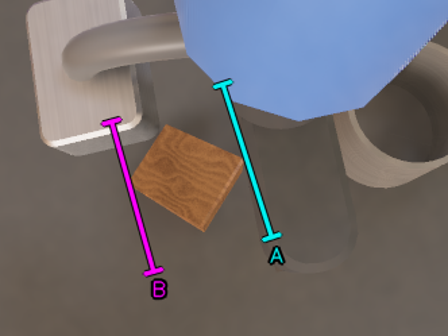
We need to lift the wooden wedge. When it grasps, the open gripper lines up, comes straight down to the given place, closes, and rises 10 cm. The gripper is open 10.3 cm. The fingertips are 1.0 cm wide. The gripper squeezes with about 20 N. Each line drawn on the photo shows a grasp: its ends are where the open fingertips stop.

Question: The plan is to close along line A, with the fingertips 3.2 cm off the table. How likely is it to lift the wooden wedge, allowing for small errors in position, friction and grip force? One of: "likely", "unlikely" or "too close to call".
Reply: unlikely
